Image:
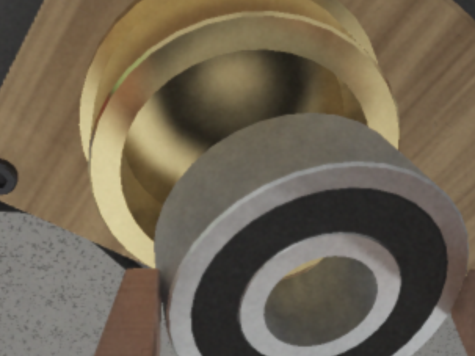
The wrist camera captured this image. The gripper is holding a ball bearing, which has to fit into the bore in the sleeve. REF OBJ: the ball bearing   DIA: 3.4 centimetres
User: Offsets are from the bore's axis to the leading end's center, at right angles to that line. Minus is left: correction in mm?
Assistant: -2.3 mm

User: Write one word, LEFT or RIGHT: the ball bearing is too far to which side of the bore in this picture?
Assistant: RIGHT

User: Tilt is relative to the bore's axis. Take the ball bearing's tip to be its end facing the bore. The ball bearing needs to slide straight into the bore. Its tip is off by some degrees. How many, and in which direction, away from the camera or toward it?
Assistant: 2 degrees, away from the camera.

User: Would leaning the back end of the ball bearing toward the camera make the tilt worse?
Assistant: Yes

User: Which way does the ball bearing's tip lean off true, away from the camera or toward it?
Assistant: Away

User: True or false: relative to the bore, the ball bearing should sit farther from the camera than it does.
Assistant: False

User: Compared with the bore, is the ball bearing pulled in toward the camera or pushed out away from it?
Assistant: Pushed out

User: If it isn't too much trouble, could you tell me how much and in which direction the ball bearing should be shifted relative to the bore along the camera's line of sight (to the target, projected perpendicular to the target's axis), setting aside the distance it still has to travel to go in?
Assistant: 4.3 mm toward the camera

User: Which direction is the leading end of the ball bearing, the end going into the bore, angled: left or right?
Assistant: left

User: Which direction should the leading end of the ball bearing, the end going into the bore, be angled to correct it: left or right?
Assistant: right

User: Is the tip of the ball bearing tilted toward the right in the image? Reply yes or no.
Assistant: no
